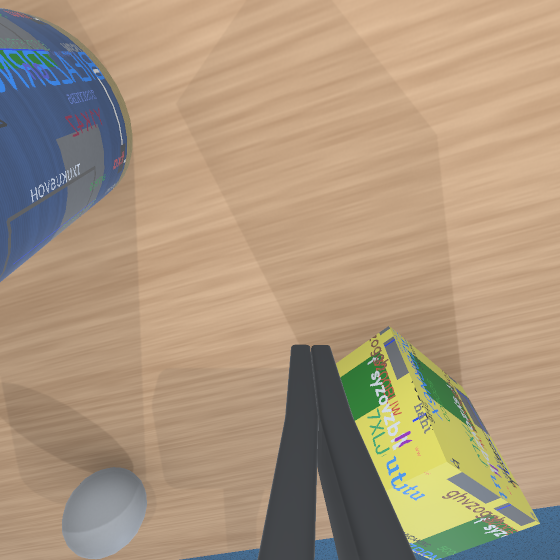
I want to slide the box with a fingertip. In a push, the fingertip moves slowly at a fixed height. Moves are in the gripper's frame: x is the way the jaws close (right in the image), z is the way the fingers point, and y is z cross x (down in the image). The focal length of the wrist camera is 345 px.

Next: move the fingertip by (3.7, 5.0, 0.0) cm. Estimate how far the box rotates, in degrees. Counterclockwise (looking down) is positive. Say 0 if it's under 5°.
0

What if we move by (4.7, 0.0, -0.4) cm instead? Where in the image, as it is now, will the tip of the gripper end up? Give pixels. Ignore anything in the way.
(493, 381)

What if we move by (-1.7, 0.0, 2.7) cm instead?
(250, 305)

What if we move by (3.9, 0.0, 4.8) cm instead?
(400, 274)
